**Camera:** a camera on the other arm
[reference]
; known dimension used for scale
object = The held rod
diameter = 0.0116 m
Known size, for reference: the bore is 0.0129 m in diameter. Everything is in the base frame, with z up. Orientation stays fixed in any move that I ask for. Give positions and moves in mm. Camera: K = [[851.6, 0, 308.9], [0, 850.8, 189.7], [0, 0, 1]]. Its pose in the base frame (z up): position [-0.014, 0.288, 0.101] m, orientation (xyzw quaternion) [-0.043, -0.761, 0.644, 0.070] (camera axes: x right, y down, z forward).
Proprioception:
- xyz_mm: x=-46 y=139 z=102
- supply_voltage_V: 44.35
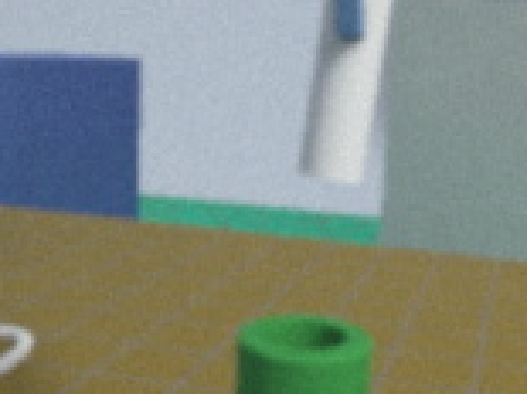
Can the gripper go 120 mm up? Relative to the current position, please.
x=0 y=0 z=120
